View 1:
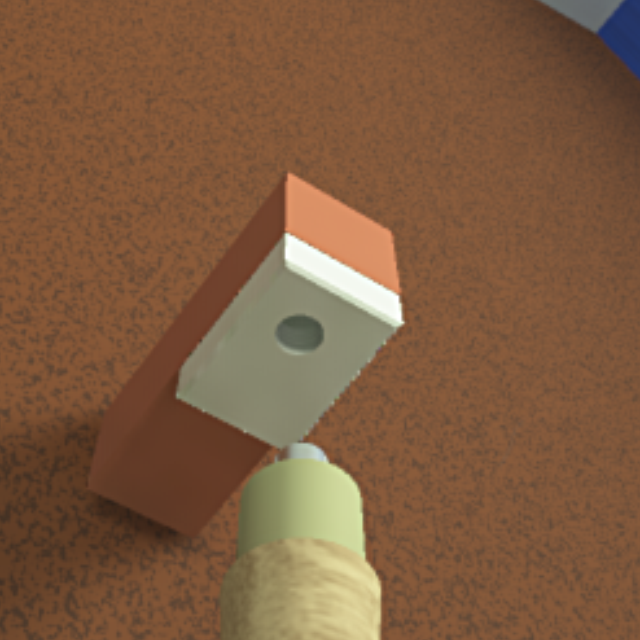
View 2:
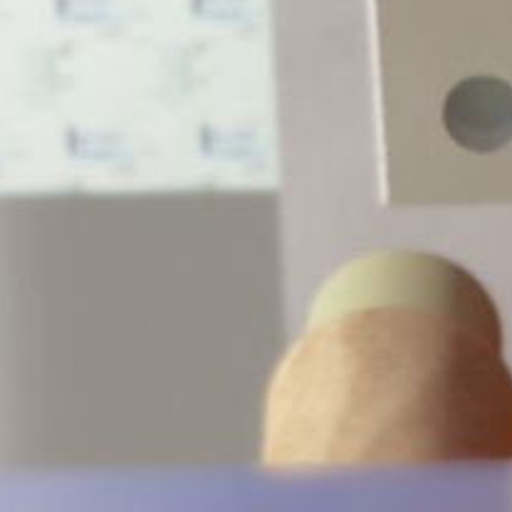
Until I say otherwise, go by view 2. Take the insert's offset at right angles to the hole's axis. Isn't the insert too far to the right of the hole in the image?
No
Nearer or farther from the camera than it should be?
farther
